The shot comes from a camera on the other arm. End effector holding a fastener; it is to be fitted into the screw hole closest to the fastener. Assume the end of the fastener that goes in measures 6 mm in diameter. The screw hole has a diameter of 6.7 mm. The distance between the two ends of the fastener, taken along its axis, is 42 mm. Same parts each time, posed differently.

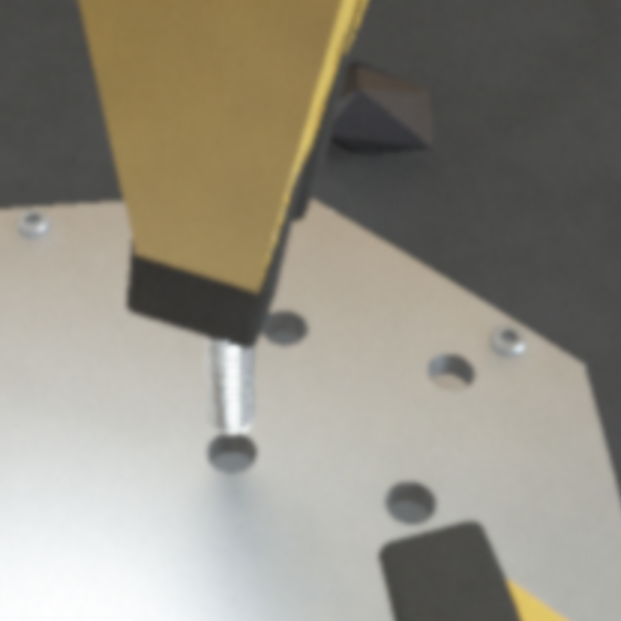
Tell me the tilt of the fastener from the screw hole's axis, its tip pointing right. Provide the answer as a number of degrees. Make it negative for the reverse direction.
0

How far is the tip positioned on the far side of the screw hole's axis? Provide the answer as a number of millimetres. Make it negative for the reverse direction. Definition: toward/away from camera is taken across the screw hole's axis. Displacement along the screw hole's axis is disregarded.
0.0
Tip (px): [231, 417]

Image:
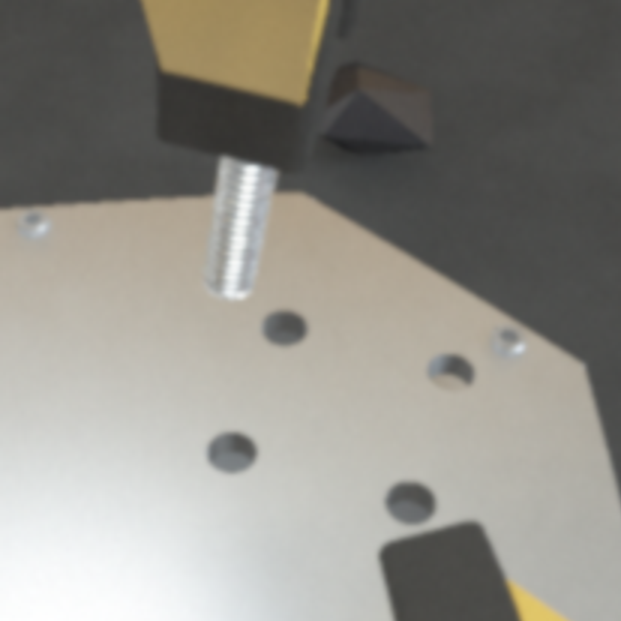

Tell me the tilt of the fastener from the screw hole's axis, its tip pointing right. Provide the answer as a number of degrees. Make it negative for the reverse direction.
-8

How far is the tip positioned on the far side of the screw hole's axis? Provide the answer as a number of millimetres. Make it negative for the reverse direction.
2.1
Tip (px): [228, 280]
